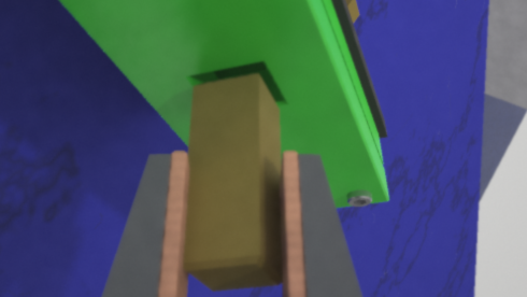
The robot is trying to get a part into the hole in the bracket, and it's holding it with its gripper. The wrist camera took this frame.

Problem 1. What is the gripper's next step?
It's lined up and straight, so slide it straight in.
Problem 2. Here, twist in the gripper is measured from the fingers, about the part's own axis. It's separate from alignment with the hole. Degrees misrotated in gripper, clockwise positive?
-19°
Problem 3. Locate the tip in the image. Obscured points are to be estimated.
(237, 94)
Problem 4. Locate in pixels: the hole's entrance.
(238, 90)
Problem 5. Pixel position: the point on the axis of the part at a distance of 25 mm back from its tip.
(233, 263)
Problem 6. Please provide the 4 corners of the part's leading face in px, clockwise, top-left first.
(199, 83), (255, 73), (273, 103), (220, 113)
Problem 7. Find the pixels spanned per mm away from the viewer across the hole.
3.5
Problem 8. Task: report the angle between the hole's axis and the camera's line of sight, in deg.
57°
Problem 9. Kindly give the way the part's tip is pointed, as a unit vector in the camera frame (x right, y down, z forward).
[0.01, -0.74, 0.67]
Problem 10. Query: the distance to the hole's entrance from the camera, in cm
9.1 cm
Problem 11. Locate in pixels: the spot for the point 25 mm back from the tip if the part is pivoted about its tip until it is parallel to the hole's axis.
(234, 263)
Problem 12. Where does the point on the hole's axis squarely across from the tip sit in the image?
(238, 95)
